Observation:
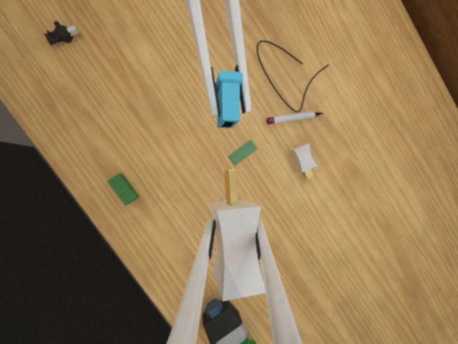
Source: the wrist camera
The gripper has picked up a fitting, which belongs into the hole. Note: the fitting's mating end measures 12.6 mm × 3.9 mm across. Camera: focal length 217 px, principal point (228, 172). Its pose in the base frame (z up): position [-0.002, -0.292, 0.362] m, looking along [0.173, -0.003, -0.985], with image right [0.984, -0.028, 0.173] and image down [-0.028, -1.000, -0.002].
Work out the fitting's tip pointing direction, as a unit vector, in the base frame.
[-0.03, 1.00, -0.01]
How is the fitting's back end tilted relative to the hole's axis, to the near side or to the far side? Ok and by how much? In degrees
0°
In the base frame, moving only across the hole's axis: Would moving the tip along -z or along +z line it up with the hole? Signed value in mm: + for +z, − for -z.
-4.2
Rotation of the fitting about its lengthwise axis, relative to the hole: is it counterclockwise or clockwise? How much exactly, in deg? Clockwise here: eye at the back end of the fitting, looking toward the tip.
clockwise, 1°
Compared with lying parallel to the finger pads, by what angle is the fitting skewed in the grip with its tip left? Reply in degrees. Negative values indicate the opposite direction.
4
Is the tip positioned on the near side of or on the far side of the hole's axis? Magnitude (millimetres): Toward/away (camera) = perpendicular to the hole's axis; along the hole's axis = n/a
Hard to tell from this view: somewhere between 9.0 mm to the near side and 1.0 mm to the far side. I'd look again from closer, or from another side.
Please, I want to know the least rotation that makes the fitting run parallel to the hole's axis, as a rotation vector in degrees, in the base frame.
[0, 0, -3]
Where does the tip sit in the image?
(229, 170)
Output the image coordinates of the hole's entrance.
(227, 124)
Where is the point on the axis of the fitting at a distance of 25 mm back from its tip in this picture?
(232, 216)
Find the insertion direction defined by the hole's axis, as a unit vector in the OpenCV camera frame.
[-0.02, -1.00, 0.01]
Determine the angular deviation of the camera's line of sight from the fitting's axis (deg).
89°
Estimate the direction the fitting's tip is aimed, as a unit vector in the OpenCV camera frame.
[-0.06, -1.00, 0.01]
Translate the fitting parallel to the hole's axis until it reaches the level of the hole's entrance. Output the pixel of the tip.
(229, 122)
